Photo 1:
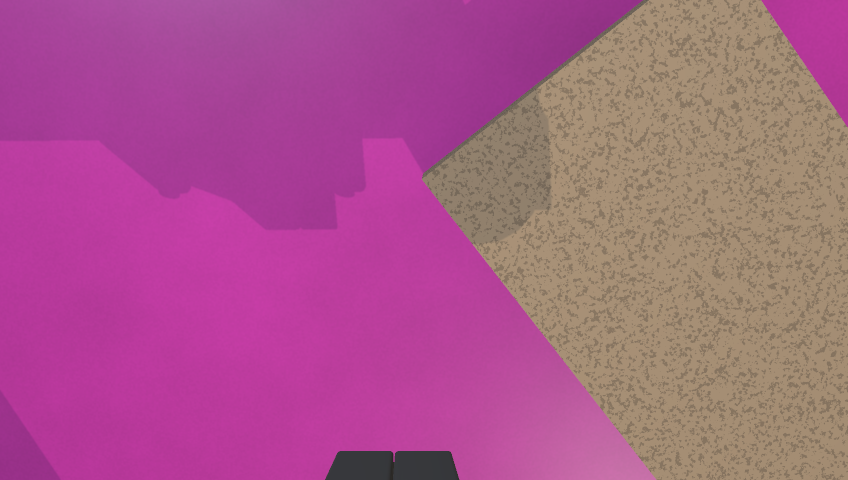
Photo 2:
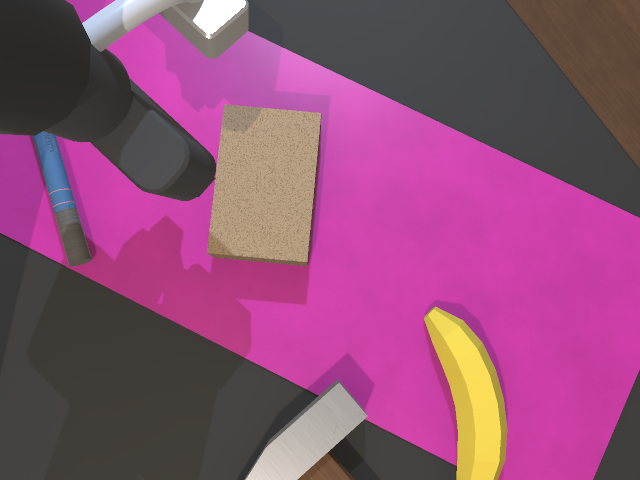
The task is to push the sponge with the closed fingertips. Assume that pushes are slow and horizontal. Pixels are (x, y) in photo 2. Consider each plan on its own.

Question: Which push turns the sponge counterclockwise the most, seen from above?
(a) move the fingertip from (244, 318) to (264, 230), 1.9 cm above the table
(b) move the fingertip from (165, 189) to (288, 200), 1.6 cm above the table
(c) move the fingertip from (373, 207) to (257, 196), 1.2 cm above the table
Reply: (b)

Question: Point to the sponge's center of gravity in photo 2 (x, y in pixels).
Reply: (266, 186)

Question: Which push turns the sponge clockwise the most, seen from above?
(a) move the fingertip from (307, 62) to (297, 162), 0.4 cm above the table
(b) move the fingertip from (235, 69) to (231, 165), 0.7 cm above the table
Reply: (a)
